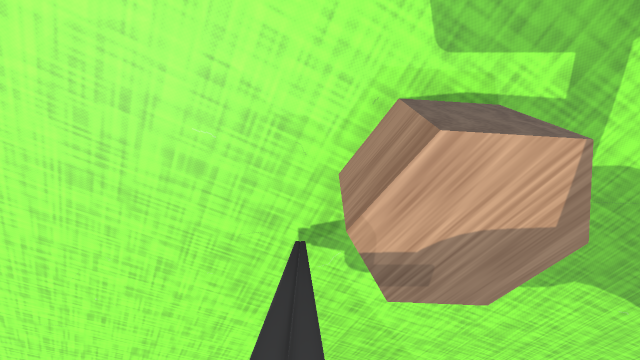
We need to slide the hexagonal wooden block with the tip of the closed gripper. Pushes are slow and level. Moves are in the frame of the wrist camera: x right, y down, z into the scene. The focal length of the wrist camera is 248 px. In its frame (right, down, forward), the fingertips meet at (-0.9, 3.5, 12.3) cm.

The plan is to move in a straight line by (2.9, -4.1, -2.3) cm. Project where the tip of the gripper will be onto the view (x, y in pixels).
(369, 163)

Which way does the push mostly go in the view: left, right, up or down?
up

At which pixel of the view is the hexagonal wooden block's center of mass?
(443, 202)

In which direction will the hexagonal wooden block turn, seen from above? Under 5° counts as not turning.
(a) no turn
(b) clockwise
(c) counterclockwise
b

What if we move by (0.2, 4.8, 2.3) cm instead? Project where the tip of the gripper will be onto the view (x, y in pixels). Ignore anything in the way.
(307, 320)

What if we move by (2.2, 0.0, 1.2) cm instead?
(342, 243)

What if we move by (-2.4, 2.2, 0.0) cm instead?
(253, 293)

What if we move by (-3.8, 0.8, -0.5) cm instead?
(219, 268)
